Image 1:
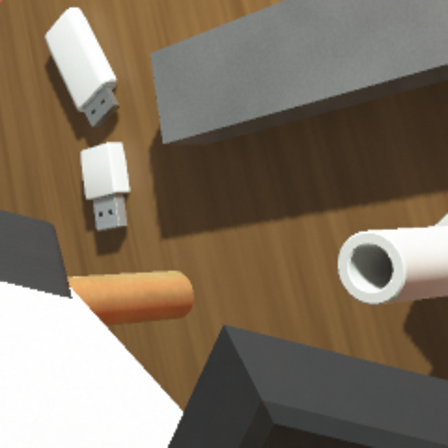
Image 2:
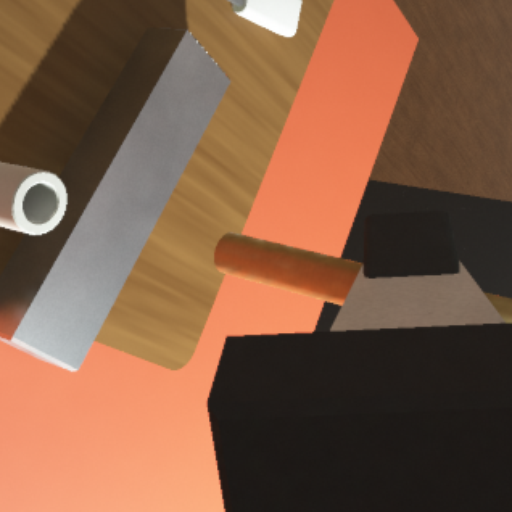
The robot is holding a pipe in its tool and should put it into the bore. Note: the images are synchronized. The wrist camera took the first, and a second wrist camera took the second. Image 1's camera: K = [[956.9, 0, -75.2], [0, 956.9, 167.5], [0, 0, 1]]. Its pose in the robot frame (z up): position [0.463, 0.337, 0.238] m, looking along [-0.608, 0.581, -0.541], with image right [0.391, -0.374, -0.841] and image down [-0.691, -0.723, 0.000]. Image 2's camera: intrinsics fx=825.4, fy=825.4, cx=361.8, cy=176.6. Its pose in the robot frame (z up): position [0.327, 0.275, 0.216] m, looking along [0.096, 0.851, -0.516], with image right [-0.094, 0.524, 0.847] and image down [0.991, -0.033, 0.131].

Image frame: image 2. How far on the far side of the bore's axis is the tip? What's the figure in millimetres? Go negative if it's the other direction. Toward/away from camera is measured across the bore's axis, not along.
-1.9
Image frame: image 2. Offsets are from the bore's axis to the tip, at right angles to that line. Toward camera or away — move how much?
1.9 mm away from the camera.
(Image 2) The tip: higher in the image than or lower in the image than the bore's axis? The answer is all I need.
lower
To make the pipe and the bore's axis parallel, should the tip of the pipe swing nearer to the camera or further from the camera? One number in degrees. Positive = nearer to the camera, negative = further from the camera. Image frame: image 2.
-1
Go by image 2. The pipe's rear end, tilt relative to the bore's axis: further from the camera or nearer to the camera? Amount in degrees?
further, 1°
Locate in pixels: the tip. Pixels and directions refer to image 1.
(175, 294)
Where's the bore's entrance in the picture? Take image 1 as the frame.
(369, 268)
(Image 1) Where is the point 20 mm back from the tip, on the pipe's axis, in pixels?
(91, 301)
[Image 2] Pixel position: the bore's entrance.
(41, 203)
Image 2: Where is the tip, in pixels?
(228, 252)
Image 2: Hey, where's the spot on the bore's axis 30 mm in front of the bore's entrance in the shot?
(126, 222)
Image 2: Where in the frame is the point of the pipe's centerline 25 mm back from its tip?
(329, 278)
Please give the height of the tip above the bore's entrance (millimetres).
62.0 mm
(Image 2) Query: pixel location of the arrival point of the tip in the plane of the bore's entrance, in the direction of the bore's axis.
(33, 207)
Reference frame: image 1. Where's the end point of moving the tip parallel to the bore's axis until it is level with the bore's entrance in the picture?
(379, 273)
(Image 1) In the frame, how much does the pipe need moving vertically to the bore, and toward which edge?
1.4 mm, toward the top edge
